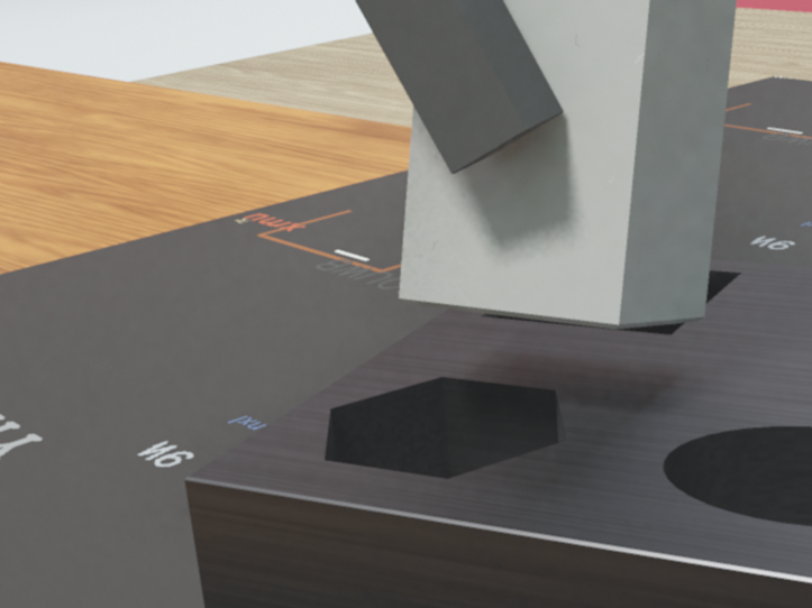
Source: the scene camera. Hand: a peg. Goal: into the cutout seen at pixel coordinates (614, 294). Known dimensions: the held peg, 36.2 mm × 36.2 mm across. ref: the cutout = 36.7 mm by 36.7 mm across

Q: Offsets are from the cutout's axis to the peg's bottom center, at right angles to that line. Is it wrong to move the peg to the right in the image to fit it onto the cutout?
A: No

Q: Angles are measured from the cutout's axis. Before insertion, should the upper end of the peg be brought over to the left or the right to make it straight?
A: left

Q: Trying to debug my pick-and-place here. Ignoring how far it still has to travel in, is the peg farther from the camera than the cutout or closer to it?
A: Closer

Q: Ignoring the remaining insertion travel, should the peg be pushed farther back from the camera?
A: Yes.

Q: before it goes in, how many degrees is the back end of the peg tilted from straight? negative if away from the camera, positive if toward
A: -15°

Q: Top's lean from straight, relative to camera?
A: 15° away from the camera.
